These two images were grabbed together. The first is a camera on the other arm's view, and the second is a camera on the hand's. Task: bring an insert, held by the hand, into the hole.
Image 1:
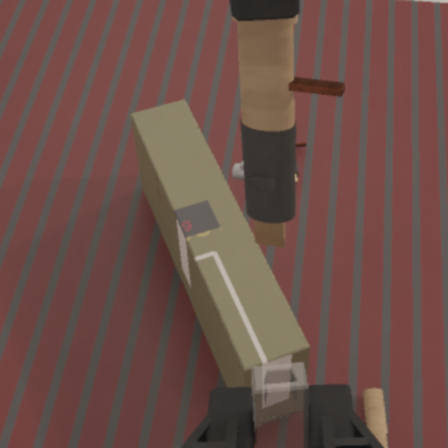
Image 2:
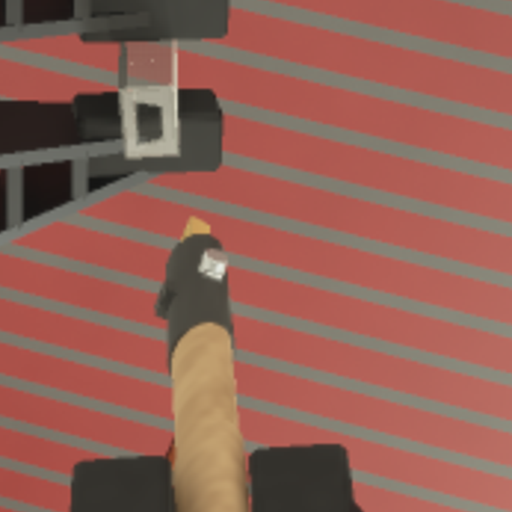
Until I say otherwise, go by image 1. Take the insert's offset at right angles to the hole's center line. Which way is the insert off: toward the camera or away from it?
Away from the camera, 4 mm.
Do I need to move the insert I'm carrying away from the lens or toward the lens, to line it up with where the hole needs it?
I need to move it toward the lens.
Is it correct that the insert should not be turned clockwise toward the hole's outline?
Yes
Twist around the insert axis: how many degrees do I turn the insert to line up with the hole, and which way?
23°, counterclockwise
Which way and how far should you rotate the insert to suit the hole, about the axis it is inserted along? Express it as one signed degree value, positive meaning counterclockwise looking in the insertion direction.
+23°
